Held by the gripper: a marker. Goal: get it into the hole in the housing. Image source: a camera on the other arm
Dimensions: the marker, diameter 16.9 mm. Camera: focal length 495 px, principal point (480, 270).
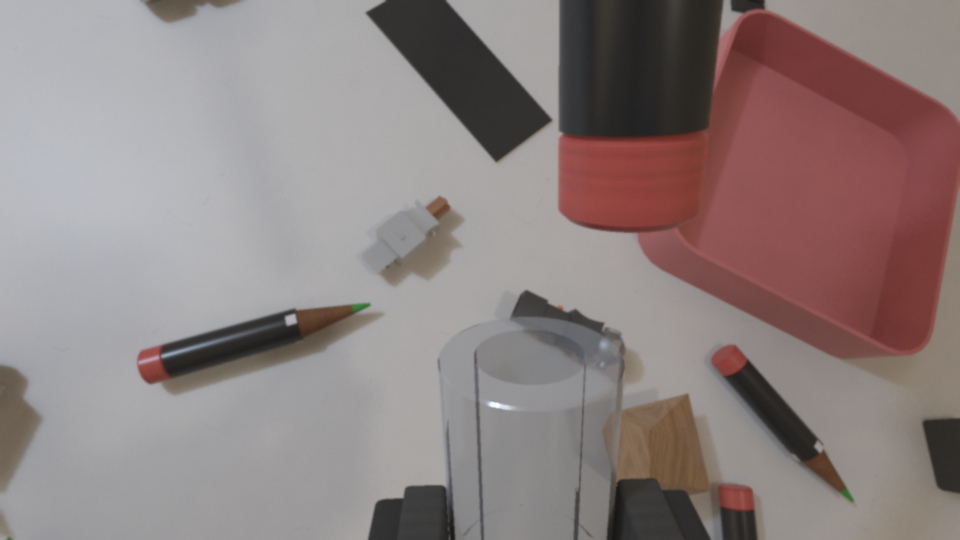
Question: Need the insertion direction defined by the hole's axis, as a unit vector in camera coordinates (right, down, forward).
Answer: [0.03, 0.94, 0.33]

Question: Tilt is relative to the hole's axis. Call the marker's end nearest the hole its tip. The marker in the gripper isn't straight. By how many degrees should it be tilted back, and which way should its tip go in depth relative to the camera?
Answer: 2.6°, tip toward the camera

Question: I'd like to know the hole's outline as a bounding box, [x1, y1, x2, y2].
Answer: [474, 329, 586, 384]

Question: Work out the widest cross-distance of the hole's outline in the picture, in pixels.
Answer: 112

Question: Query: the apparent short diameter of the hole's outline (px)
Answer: 55

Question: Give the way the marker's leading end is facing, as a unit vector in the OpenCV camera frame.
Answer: [0.05, 0.93, 0.37]

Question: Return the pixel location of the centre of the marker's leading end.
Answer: (625, 214)

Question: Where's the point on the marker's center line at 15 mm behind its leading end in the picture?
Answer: (633, 88)

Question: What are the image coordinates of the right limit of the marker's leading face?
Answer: (688, 214)

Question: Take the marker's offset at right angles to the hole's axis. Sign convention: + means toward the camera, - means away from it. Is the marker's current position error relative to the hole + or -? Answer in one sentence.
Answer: The error is +.

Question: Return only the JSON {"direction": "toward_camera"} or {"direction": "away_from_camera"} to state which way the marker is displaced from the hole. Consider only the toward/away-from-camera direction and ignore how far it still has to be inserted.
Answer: {"direction": "toward_camera"}

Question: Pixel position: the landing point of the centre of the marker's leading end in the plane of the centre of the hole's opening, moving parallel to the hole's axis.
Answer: (613, 389)

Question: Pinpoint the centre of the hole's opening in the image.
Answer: (529, 354)

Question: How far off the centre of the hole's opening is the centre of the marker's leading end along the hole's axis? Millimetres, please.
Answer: 25.4 mm

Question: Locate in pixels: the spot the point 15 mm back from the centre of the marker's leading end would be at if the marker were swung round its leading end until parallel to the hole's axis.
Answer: (634, 88)
